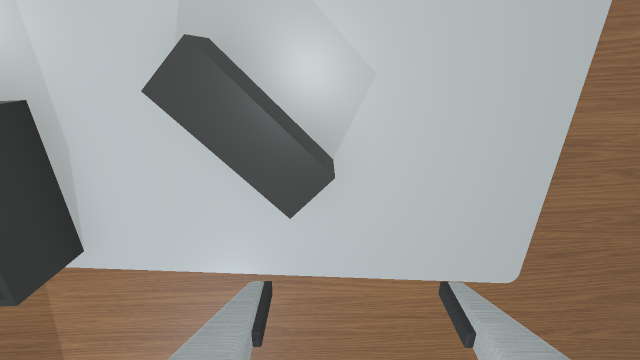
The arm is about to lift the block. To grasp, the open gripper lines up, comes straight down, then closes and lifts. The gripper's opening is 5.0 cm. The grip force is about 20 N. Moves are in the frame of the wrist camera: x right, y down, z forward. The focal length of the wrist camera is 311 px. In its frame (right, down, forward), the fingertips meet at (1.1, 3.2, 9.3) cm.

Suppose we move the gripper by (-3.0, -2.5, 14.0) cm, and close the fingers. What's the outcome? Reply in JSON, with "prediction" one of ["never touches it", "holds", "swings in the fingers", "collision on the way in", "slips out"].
{"prediction": "slips out"}

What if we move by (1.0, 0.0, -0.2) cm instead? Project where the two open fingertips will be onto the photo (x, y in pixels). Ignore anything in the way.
(305, 289) and (474, 290)

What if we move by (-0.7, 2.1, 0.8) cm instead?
(255, 342) and (408, 343)
